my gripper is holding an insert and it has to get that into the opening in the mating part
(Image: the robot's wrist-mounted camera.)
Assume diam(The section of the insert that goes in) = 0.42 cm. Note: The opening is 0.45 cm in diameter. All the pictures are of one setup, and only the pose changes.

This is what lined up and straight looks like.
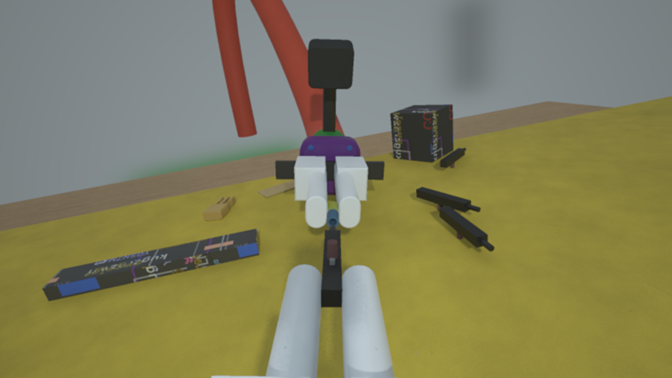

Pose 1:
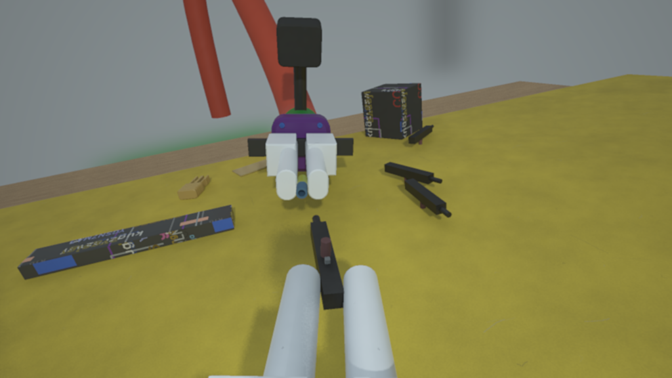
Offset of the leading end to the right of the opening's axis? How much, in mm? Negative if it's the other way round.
8.5
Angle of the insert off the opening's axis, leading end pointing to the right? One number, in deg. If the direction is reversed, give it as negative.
-6
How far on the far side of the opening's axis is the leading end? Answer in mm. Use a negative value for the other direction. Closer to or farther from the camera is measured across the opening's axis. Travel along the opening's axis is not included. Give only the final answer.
2.6
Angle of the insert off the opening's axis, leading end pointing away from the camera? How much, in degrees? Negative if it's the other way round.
-4
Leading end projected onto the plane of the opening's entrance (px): (315, 197)
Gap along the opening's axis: 28.4 mm
